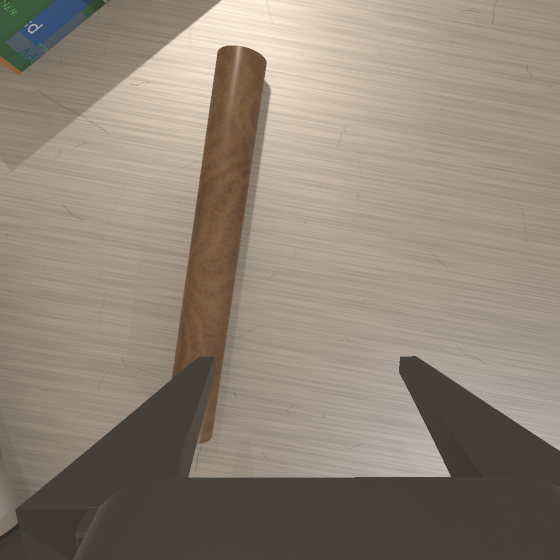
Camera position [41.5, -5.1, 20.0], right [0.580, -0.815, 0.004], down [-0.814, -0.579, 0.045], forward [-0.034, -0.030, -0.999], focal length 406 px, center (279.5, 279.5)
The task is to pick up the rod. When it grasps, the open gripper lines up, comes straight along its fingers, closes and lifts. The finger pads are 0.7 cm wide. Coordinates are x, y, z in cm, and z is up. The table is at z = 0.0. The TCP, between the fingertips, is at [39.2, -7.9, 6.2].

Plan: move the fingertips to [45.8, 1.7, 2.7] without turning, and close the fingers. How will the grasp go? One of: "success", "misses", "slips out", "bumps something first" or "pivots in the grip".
misses

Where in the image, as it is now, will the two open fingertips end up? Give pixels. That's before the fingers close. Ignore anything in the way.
[130, 82] and [282, 82]

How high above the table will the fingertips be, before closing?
2.7 cm

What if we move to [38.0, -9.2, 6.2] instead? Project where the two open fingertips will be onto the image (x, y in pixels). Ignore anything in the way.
[225, 414] and [408, 414]

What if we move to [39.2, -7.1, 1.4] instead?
[216, 326] and [353, 326]
